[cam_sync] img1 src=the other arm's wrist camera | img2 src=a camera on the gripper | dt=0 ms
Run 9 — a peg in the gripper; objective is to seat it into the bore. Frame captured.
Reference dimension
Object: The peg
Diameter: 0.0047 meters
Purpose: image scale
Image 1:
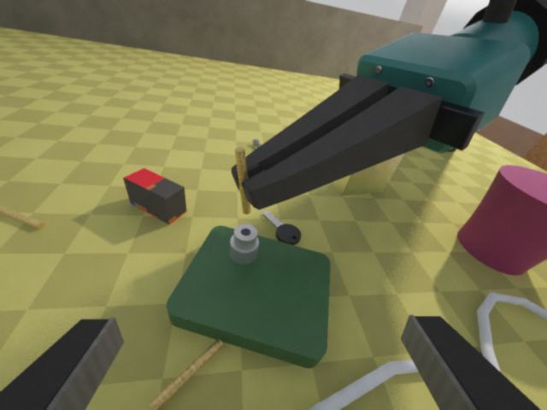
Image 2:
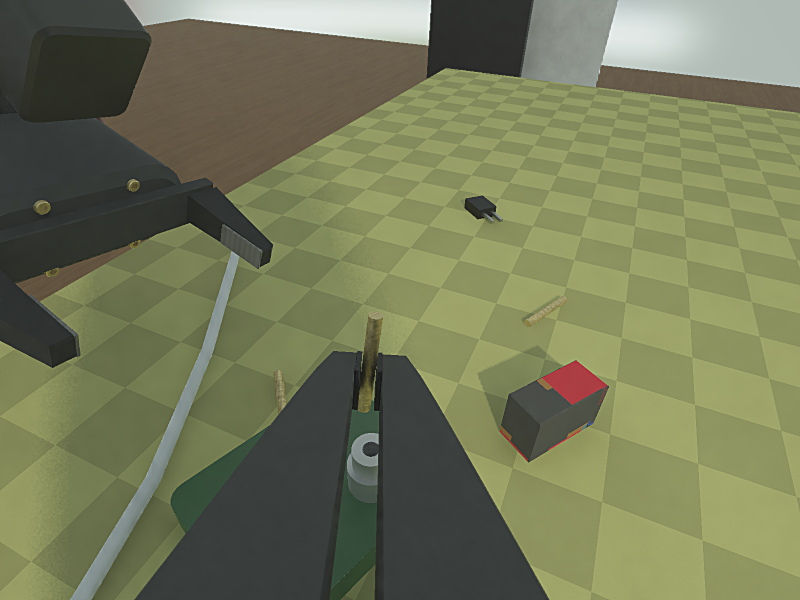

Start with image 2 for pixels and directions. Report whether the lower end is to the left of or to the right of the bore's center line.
Left
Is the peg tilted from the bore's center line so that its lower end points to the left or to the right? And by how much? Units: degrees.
Left, 6.8°
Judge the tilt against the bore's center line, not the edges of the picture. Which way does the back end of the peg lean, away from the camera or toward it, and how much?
Away from the camera, 7.6 degrees.
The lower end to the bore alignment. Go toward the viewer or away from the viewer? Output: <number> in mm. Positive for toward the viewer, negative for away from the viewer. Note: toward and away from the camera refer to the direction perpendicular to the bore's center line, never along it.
3
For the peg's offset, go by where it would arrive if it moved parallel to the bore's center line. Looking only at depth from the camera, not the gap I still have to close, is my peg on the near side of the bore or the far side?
It's on the far side.
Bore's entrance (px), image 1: (245, 232)
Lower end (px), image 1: (246, 211)
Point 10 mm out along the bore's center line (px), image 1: (247, 220)
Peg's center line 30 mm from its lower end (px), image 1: (241, 164)
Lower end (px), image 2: (363, 407)
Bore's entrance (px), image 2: (371, 449)
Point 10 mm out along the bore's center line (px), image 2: (370, 432)
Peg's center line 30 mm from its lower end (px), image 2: (372, 336)
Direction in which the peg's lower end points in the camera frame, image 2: [-0.14, 0.86, 0.49]
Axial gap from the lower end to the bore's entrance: 20 mm
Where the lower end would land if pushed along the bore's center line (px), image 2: (364, 443)
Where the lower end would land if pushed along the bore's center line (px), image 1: (244, 235)
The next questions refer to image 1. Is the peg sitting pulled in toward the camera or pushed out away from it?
Pulled in toward the camera, 3 mm.
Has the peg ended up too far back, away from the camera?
No
